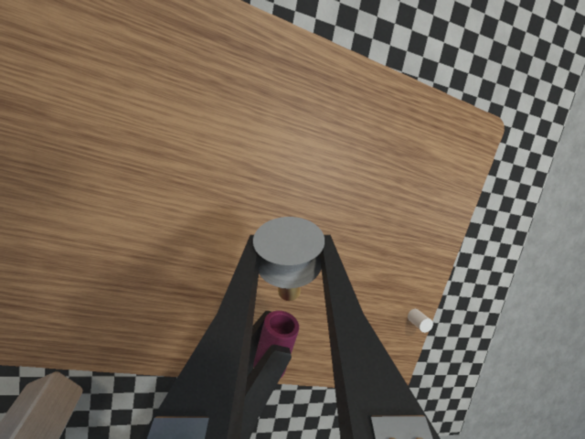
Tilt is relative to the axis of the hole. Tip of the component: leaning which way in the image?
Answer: Right

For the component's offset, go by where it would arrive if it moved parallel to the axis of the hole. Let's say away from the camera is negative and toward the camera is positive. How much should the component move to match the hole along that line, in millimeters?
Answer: +10.3 mm

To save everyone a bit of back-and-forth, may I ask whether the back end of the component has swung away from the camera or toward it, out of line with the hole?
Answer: Toward
